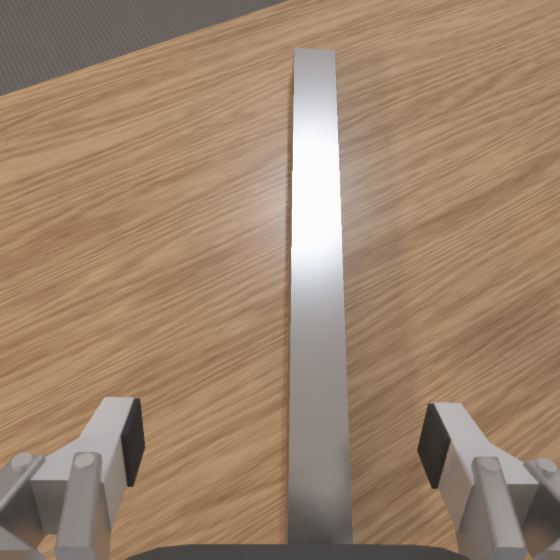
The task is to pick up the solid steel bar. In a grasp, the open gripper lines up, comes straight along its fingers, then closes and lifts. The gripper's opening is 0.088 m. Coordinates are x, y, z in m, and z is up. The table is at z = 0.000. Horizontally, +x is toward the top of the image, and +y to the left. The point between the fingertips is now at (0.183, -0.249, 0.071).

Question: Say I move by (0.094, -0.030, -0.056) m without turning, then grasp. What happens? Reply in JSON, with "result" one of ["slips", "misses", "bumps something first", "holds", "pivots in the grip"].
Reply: {"result": "holds"}

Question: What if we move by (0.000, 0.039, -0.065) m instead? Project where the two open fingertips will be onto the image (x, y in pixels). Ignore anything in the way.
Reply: (82, 441) and (285, 443)

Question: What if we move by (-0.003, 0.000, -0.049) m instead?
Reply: (167, 446) and (382, 448)
